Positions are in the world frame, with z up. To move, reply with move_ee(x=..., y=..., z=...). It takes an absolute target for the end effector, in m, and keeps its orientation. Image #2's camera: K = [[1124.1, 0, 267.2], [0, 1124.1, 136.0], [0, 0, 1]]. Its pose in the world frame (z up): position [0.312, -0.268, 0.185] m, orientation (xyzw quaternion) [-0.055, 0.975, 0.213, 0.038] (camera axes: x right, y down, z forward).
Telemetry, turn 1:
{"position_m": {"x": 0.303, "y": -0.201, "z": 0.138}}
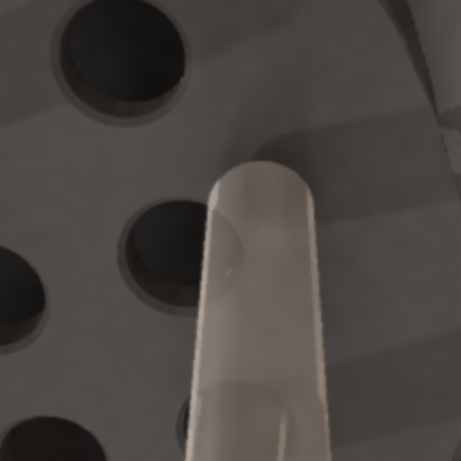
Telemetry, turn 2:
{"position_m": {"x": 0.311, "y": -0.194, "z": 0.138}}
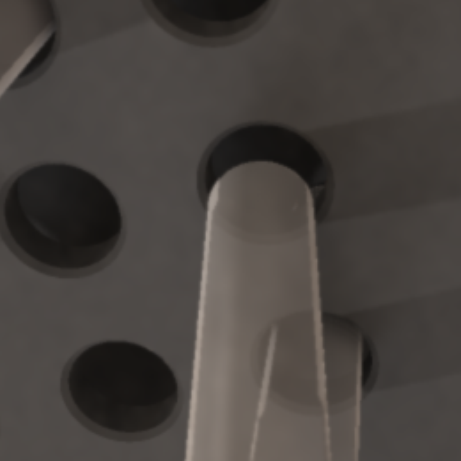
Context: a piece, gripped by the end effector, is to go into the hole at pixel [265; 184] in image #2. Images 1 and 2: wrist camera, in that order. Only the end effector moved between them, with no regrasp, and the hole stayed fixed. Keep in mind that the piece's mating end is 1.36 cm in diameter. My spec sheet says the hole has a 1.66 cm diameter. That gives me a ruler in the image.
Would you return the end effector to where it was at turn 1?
move_ee(x=0.303, y=-0.201, z=0.138)

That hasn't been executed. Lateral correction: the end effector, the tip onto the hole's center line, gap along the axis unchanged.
move_ee(x=0.311, y=-0.195, z=0.138)
